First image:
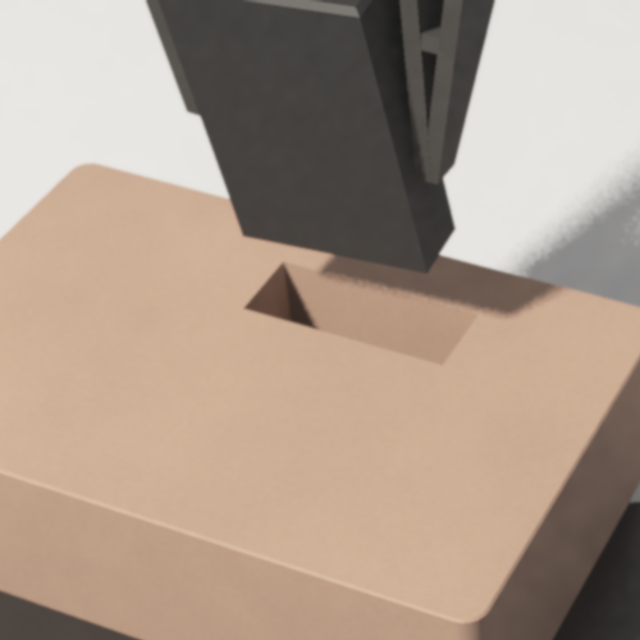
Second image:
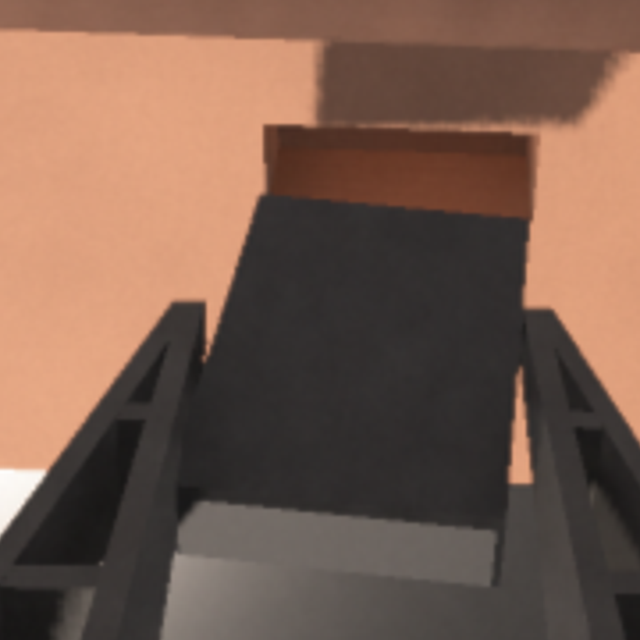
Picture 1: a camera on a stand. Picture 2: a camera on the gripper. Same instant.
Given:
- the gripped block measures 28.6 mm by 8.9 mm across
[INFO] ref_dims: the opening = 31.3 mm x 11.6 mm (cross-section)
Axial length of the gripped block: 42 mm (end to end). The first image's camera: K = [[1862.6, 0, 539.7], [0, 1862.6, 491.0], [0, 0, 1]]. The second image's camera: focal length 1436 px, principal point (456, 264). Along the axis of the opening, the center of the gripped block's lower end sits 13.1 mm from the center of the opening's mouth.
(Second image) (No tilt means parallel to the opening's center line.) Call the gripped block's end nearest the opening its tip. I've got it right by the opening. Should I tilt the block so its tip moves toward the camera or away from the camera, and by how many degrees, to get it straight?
Tip away from the camera, 7°
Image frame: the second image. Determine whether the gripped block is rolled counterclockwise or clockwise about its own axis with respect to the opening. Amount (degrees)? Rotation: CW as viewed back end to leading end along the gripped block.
1° clockwise
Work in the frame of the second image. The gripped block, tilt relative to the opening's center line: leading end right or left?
right
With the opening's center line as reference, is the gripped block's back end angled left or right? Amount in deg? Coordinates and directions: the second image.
5° left
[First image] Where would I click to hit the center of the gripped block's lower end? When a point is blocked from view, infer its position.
(349, 237)
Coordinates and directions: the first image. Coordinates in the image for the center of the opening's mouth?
(360, 311)
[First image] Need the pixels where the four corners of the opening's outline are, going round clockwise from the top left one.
(283, 261), (478, 314), (442, 365), (242, 308)
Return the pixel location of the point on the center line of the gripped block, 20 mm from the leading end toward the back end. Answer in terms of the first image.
(314, 120)
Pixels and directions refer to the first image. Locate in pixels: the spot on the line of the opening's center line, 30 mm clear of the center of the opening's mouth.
(341, 132)
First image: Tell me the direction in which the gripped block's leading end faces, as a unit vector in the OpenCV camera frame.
[0.15, 0.64, 0.75]
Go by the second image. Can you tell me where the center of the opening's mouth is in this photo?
(400, 173)
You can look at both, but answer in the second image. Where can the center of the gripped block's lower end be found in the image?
(394, 234)
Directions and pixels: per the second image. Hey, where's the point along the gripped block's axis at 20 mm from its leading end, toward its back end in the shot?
(369, 363)
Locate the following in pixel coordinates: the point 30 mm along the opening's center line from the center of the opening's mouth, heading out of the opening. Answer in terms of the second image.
(394, 324)
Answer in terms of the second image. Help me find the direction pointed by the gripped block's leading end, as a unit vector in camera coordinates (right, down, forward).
[0.09, -0.64, 0.76]
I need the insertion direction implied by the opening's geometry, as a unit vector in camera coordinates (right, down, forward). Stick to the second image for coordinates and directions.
[-0.01, -0.54, 0.84]
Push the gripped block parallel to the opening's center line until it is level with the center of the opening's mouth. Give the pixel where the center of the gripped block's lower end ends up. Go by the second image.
(397, 174)
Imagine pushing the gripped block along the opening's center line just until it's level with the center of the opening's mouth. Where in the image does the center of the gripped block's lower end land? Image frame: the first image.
(357, 311)
